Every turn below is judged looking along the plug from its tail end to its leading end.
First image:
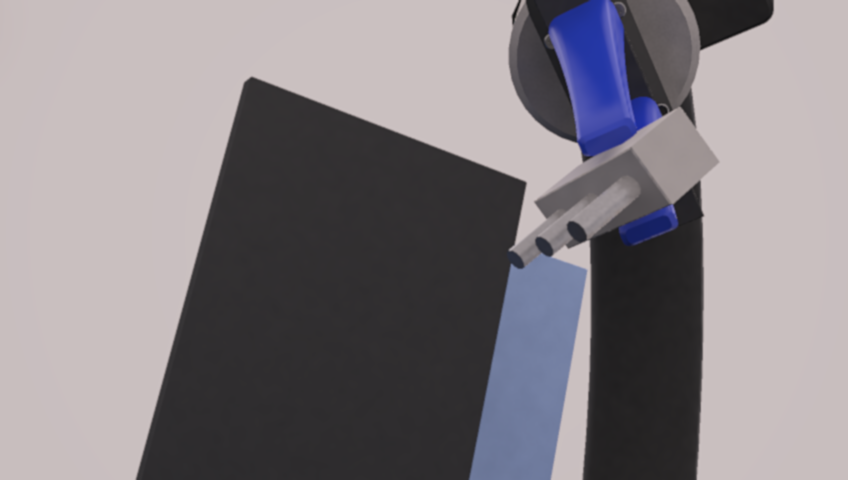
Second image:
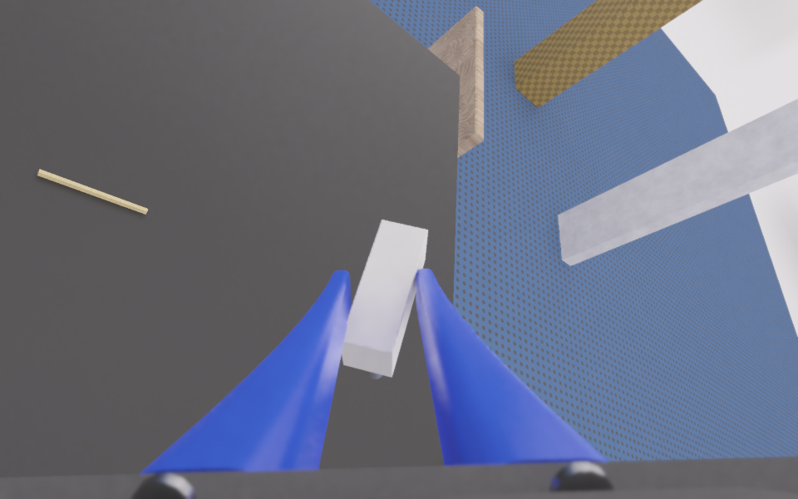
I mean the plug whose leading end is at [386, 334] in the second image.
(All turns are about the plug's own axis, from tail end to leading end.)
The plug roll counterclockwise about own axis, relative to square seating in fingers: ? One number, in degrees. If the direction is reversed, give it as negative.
-16
